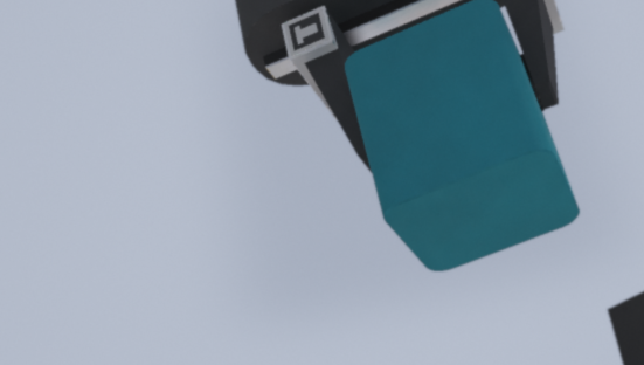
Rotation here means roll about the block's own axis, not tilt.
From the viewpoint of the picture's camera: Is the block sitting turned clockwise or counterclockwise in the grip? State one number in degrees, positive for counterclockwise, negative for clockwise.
1
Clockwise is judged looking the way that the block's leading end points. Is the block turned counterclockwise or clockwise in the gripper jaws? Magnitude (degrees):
Clockwise, 1 deg
